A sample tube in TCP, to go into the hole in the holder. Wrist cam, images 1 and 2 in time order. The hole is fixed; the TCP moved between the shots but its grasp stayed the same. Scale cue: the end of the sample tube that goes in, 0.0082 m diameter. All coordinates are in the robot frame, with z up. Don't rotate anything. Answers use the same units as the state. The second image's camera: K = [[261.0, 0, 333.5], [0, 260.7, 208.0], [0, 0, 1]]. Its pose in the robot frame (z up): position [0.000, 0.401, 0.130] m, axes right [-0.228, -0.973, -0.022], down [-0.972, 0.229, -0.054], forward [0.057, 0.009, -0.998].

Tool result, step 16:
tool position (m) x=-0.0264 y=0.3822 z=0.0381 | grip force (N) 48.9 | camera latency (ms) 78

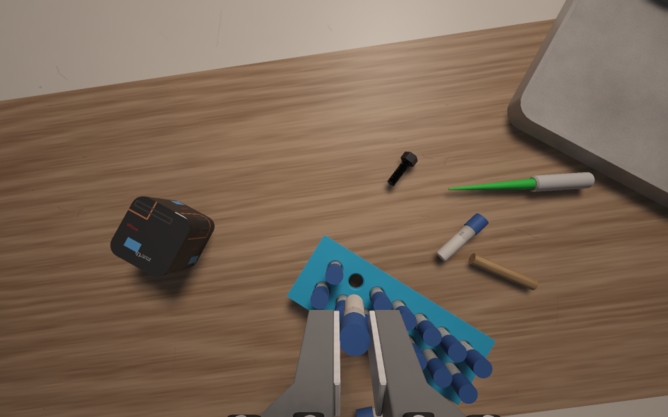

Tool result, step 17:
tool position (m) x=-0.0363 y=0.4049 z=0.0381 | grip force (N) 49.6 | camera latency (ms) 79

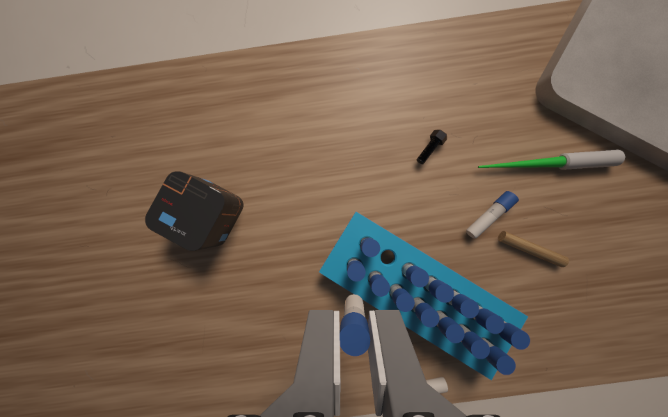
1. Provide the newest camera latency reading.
79 ms
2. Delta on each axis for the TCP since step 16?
x=-0.0099 y=0.0227 z=0.0000
